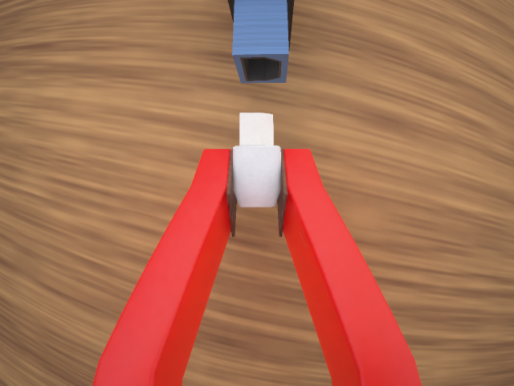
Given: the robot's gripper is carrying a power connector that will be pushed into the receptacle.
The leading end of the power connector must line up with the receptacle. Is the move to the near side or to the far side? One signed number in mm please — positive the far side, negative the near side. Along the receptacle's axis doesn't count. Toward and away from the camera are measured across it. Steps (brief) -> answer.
Tip at (256, 118), receptacle at (262, 69)
Gap along the axis ≈ 16.0 mm
Pushed straight in, it lands at (256, 76)
Its miss has a component of 6.4 px to the far side
Scale that way ≈ 1.09 px/mm
Offset = 6.4 / 1.09 = 5.9 mm
Final answer: -5.9
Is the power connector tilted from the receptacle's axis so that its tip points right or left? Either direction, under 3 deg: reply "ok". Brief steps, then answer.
Tip at (256, 118)
30 mm back along its center line: (257, 203)
If it were straight, that would be at (256, 203)
The difference has a component of 0.9 px right
At about 2.88 px/mm, that's 0.9 / 2.88 = 0.3 mm
Its tail end leans asin(0.3 / 30) = 1° that way, so its tip points left
Final answer: ok
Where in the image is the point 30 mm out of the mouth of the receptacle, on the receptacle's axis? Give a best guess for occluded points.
(262, 155)
